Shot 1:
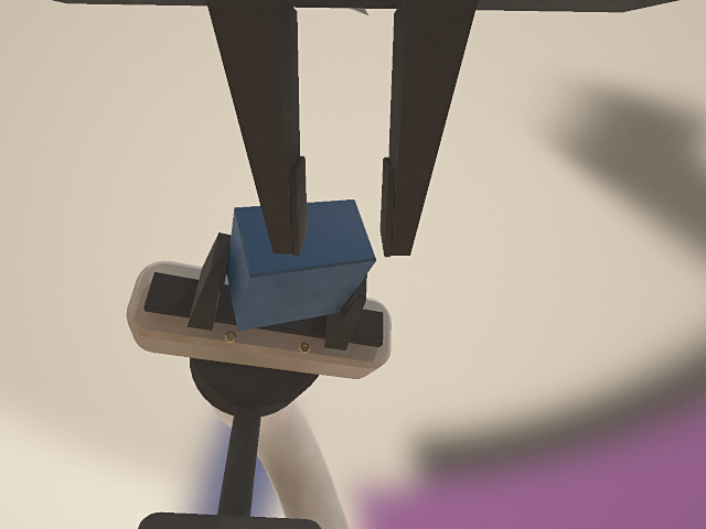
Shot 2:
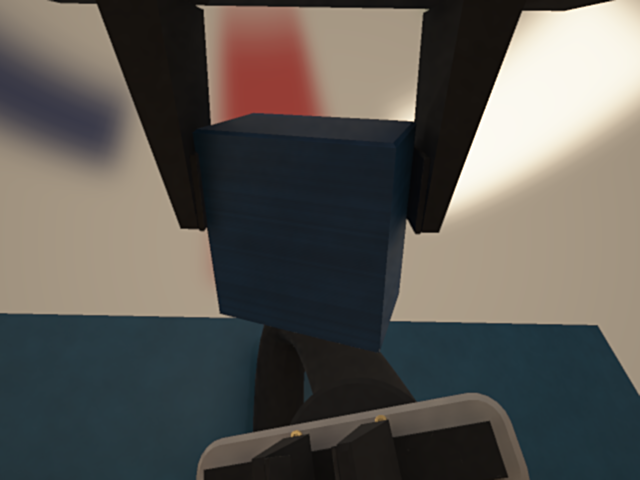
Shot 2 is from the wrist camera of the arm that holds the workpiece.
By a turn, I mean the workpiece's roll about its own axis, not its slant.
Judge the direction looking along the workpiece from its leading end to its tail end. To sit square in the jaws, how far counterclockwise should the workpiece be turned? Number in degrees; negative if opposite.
-20.1
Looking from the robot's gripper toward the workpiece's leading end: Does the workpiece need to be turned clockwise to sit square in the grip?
No
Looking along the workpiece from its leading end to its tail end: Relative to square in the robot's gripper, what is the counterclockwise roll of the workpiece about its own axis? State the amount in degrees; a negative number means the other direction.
20.1
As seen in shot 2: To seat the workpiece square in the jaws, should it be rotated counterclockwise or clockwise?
Counterclockwise
